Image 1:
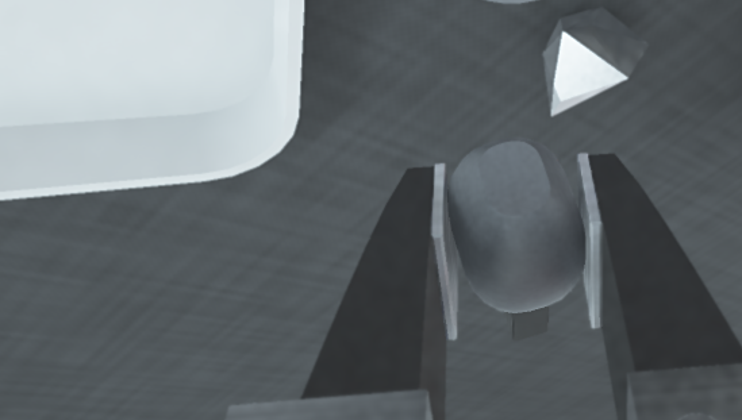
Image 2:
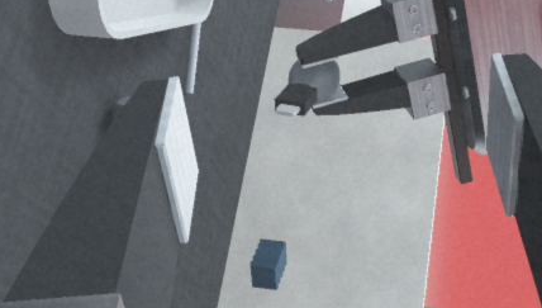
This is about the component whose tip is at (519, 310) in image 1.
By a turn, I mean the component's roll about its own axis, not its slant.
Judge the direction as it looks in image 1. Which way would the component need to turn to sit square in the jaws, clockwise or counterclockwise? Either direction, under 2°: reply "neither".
Clockwise

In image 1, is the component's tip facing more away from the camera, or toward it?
Away

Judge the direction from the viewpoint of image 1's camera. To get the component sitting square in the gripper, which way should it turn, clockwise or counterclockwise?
Clockwise

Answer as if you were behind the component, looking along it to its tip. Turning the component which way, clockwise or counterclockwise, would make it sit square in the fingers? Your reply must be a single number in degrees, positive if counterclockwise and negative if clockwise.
-13
